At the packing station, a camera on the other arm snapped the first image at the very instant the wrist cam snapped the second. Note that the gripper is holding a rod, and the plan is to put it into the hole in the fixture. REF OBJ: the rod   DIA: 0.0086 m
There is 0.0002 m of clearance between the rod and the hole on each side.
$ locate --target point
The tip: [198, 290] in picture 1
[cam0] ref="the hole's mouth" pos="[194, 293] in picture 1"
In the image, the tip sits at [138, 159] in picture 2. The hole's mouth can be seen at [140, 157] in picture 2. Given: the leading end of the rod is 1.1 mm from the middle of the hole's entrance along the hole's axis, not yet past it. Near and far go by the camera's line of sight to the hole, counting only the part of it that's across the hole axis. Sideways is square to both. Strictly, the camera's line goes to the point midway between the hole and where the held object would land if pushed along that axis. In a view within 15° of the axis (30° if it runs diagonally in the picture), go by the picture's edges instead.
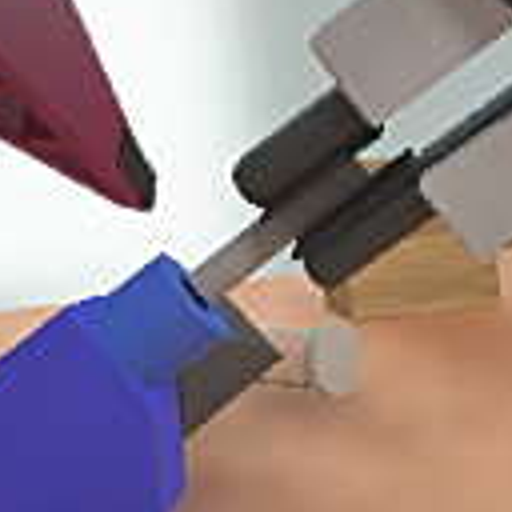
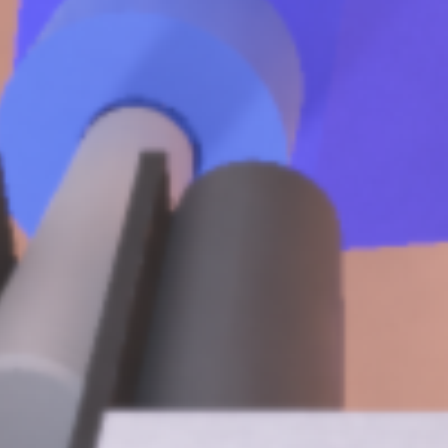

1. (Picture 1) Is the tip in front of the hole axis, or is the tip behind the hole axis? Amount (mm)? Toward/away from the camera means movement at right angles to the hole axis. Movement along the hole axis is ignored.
Behind, 0.2 mm
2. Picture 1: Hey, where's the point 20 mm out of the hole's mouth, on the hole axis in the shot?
[267, 236]
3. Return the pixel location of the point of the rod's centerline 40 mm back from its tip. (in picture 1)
[345, 175]
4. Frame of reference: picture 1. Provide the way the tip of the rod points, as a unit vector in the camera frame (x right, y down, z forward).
[-0.79, 0.62, 0.00]
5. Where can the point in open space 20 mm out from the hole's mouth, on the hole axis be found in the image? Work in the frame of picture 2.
[98, 255]
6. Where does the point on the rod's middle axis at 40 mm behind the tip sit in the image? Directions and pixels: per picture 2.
[38, 393]
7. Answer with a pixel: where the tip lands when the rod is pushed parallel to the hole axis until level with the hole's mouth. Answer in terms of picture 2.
[140, 154]
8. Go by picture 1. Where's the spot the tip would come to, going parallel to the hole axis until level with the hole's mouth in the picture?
[194, 293]
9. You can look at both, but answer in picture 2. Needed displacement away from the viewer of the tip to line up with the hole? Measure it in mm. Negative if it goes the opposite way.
0.2
